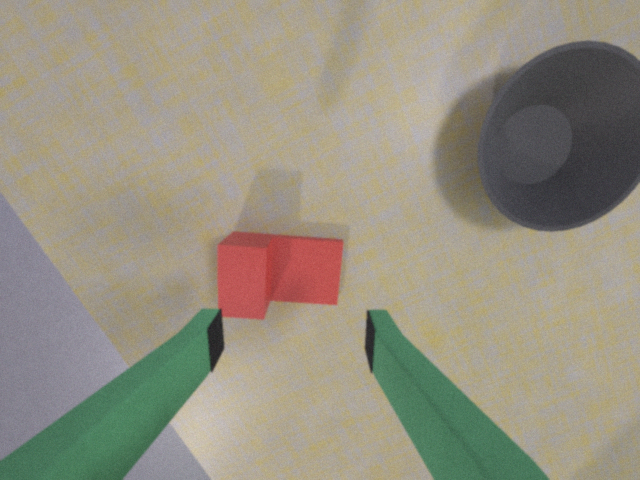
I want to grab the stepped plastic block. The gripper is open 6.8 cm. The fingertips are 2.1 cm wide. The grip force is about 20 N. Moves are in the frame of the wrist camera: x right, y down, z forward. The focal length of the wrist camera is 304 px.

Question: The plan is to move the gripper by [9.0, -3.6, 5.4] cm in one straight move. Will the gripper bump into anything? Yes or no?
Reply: No

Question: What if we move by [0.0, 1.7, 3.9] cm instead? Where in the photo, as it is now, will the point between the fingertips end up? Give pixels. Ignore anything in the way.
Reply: [300, 337]

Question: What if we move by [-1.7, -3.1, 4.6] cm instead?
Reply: [274, 257]

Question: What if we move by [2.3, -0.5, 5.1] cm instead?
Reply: [337, 297]

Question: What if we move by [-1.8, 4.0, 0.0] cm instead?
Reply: [256, 411]
